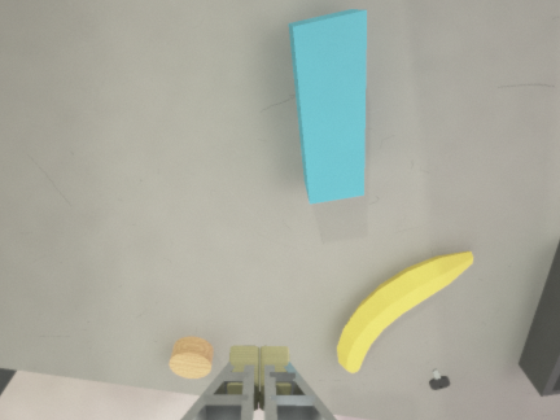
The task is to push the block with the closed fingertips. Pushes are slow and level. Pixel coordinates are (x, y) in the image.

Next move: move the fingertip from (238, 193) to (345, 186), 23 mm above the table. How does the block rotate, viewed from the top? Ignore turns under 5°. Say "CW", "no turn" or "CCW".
CCW
